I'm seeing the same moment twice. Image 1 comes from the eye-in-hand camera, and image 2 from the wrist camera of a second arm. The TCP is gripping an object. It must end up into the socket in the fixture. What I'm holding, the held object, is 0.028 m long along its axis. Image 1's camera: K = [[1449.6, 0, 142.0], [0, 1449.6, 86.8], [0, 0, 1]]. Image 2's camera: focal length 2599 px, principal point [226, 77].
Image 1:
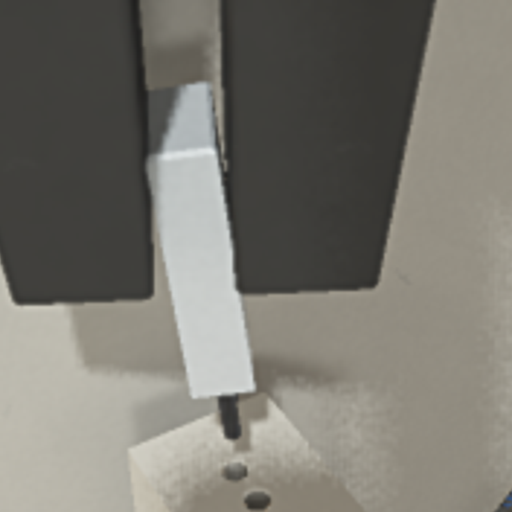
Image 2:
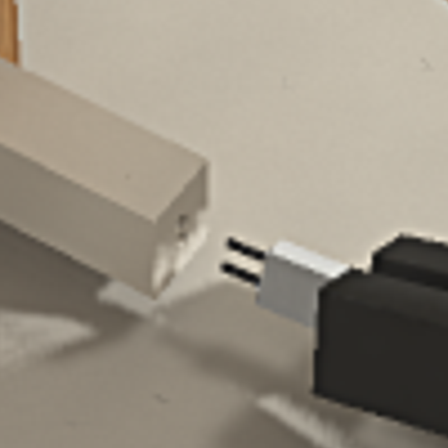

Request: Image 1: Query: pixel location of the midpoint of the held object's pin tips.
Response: [231, 416]

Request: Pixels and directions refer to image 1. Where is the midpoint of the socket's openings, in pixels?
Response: [246, 484]

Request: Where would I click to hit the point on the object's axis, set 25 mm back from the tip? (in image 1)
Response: [184, 151]

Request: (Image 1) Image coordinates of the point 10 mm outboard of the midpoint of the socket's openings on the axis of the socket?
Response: [239, 387]

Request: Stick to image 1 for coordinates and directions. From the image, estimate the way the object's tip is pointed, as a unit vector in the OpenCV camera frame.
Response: [0.16, 0.82, 0.55]

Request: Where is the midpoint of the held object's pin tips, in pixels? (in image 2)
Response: [224, 254]

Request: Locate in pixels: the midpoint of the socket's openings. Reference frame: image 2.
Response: [181, 230]

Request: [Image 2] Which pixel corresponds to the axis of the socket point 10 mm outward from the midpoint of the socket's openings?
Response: [245, 262]

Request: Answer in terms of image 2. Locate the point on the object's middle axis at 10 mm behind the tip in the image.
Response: [293, 282]

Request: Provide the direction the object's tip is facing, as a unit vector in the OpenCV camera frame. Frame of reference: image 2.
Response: [-0.89, -0.34, 0.31]

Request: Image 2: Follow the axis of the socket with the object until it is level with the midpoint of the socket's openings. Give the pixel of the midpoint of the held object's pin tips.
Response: [183, 233]

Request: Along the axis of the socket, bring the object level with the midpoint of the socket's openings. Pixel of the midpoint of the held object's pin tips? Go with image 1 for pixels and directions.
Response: [236, 478]

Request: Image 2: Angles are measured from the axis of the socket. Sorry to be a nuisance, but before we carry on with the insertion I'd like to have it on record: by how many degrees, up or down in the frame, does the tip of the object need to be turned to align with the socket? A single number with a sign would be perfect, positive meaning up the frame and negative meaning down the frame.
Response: +4.2°

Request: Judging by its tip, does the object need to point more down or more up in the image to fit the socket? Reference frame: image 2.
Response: up

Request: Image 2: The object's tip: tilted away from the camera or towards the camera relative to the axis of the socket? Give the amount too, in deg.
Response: Towards, 2.3°

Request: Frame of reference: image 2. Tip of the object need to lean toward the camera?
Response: No

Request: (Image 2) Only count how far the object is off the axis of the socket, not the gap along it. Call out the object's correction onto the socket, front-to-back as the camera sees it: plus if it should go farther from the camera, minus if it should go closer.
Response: -1.0 mm

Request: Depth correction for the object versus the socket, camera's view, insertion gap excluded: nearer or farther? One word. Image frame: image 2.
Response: nearer

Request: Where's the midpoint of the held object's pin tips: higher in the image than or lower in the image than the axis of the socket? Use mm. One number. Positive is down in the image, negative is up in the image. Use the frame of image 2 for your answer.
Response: 0.2

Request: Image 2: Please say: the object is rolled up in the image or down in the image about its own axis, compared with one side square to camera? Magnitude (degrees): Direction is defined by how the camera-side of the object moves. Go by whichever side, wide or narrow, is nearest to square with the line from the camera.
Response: Hard to tell from this view: probably between 2.0° down and 58.0° down. I'd look again from closer, or from another side.

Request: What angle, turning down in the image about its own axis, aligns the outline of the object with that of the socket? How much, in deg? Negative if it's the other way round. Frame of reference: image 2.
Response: 25.9

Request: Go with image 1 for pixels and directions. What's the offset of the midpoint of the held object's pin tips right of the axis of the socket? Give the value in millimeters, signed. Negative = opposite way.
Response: -0.8

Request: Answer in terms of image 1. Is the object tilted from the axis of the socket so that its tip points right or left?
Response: Right
